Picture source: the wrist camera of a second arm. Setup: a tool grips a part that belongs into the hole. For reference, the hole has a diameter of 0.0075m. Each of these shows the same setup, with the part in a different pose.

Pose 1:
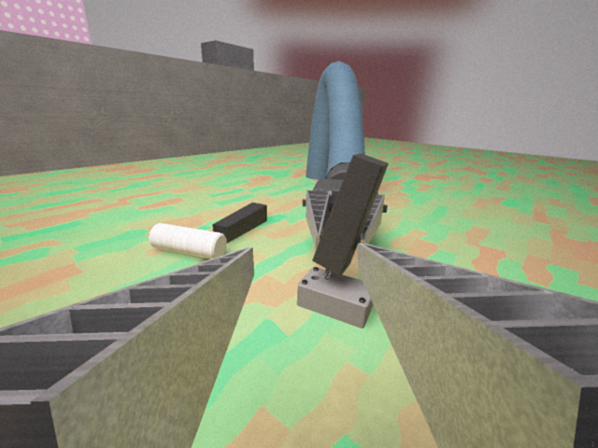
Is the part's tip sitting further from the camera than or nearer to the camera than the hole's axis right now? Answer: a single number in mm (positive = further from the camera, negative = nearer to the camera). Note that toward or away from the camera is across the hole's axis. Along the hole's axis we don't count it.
-1.9

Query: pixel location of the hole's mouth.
(315, 277)

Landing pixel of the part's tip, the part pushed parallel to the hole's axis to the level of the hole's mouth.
(325, 279)

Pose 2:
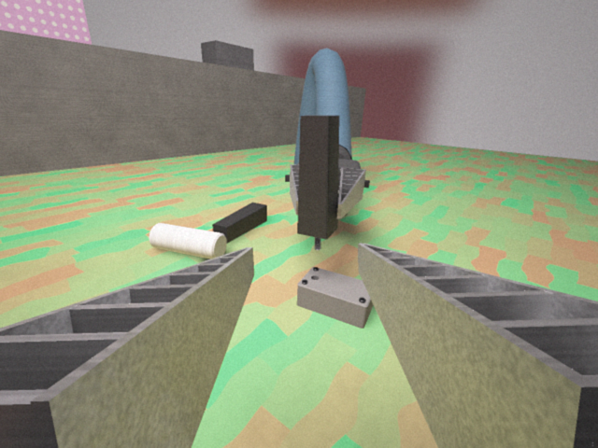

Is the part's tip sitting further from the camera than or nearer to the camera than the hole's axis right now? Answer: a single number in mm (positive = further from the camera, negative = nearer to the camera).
4.6

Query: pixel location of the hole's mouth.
(315, 277)

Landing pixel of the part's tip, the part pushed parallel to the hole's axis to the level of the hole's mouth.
(315, 275)

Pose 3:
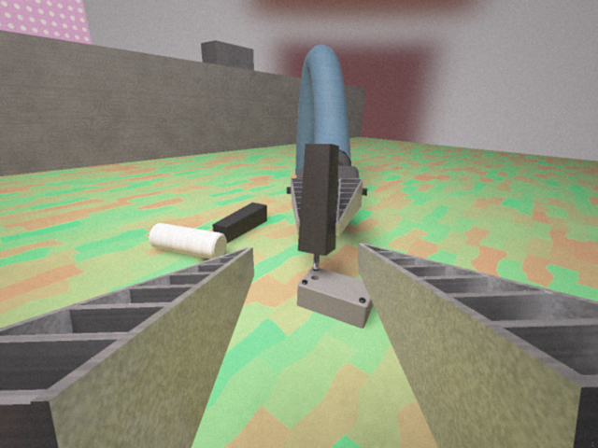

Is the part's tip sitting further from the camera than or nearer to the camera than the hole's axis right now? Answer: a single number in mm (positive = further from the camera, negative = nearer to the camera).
7.8

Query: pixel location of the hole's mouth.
(315, 277)

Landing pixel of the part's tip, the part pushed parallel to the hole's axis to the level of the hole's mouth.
(315, 273)
